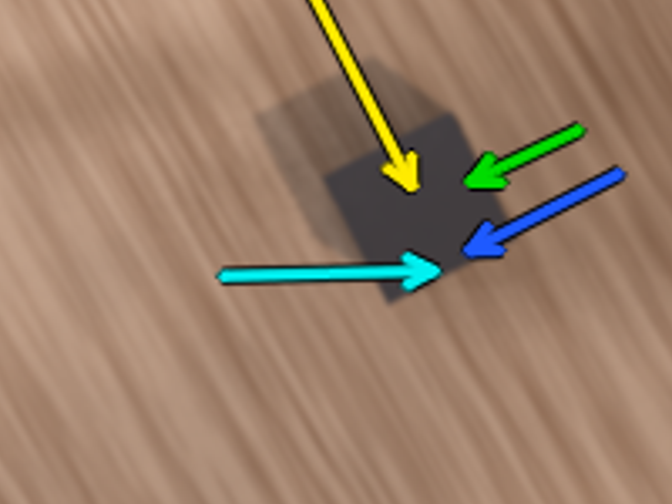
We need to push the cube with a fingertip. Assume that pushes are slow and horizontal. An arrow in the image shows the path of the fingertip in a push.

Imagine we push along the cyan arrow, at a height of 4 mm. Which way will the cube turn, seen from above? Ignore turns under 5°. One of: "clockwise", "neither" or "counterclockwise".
counterclockwise
